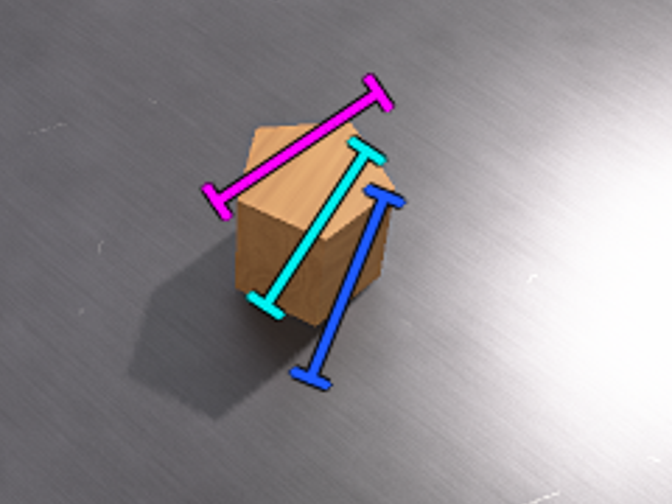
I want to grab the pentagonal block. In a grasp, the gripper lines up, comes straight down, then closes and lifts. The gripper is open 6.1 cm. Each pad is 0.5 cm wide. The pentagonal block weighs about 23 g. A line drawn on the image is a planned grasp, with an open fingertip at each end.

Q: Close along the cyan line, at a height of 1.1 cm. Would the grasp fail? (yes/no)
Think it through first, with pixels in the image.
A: Open fingertips: [265, 305] and [366, 150]
Way in: clear.
The fingers overlap it by 2.7 cm from their tips.
Width at the pads: 3.7 cm
Once gripped, the pads press on it head-on.
Weight: about 23 g
Center of mass: [308, 220], 0.3 cm horizontally from the middle of where it's gripped
The pads can hold that.
Answer: no
